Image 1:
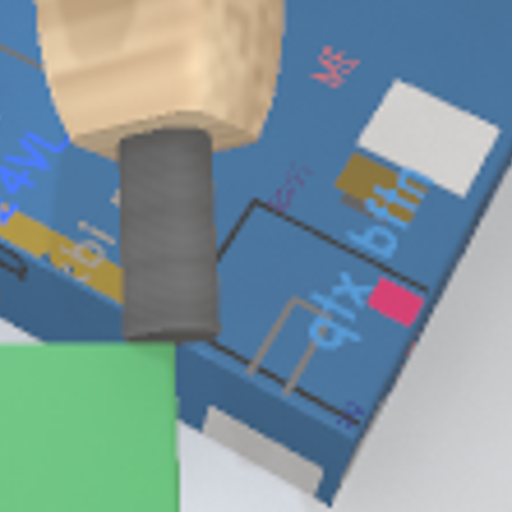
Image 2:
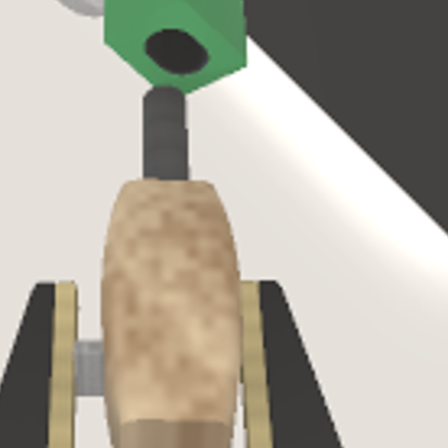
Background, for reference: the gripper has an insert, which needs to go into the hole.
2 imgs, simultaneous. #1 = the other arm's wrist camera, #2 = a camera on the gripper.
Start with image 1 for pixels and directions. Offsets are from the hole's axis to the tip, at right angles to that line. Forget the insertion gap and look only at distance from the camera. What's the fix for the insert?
Move it away from the camera.
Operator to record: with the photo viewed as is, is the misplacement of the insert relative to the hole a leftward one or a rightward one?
Rightward
